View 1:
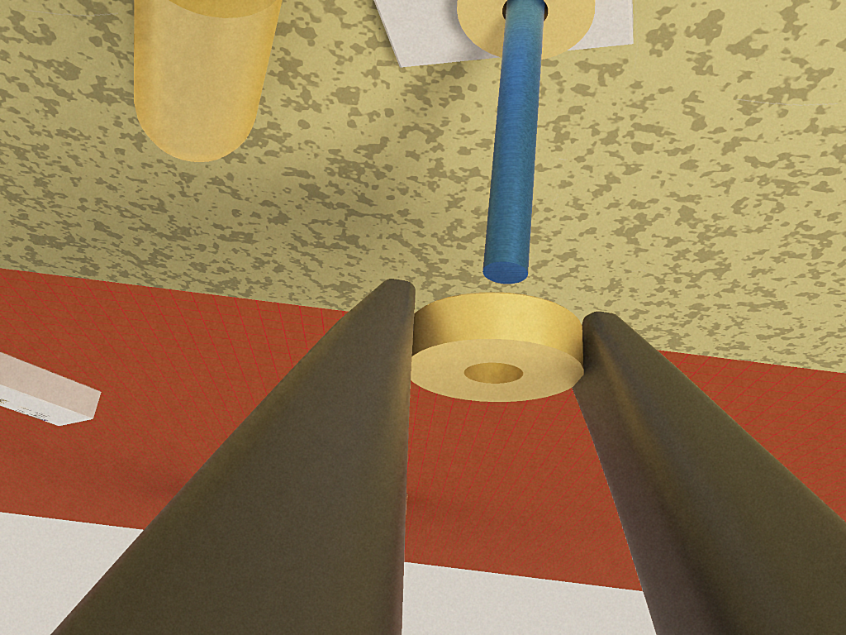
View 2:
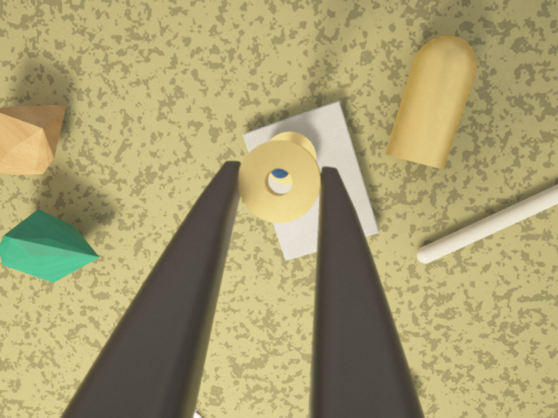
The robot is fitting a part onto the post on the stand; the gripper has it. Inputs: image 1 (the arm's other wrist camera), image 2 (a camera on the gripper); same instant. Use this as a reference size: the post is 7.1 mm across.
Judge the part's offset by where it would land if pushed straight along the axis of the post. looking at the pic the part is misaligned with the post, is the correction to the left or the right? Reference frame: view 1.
to the right

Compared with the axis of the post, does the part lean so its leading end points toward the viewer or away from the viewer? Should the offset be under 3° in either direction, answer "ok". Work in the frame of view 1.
ok

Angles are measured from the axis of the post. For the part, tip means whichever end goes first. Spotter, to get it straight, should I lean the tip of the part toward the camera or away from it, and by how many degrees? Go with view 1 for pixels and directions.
Away from the camera, 2°

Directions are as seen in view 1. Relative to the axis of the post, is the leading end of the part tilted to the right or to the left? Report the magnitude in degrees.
3° left

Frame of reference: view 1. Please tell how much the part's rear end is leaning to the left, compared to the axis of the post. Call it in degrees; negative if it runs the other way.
-3

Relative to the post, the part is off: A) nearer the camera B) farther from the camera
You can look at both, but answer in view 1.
A

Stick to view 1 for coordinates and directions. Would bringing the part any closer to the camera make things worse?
Yes
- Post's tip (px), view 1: (505, 273)
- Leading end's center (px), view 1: (494, 329)
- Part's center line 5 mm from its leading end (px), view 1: (493, 361)
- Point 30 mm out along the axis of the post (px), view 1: (491, 460)
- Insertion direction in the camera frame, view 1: [0.11, -0.89, 0.44]
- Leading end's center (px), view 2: (281, 180)
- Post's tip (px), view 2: (280, 168)
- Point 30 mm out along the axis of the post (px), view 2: (271, 177)
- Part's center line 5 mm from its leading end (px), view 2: (279, 181)
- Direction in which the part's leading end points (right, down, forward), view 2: [0.15, -0.16, 0.98]
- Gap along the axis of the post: 11.2 mm
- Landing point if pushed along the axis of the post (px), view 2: (284, 176)
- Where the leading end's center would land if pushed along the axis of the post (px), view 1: (499, 263)

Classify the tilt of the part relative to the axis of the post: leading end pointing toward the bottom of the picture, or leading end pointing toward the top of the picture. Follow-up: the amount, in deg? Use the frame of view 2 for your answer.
1° down
